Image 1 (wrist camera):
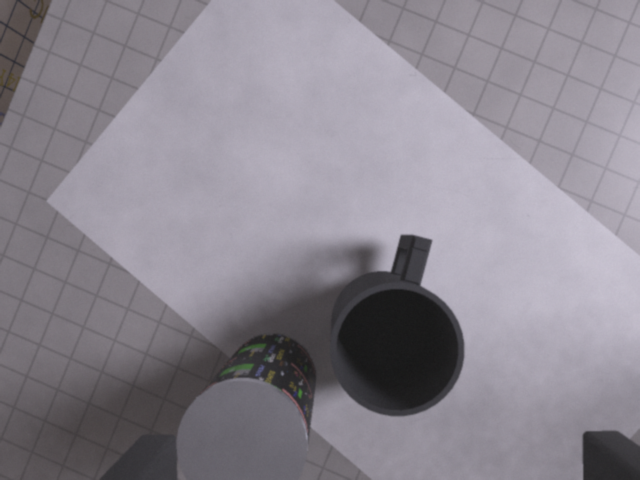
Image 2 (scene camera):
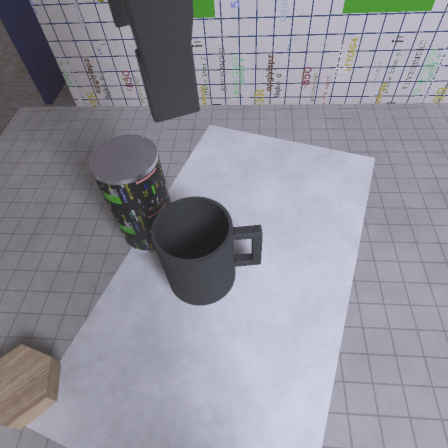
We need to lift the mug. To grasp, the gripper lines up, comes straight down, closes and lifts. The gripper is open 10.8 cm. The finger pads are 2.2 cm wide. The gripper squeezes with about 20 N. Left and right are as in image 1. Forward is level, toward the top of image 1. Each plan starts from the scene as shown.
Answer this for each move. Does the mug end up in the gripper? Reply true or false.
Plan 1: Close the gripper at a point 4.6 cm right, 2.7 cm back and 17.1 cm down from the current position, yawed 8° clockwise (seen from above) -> false
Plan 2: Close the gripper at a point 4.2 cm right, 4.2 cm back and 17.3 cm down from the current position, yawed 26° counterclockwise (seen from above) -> false
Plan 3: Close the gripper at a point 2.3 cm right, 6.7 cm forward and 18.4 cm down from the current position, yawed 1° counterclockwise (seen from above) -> true
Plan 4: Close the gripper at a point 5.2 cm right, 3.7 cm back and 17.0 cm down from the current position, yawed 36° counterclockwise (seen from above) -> false
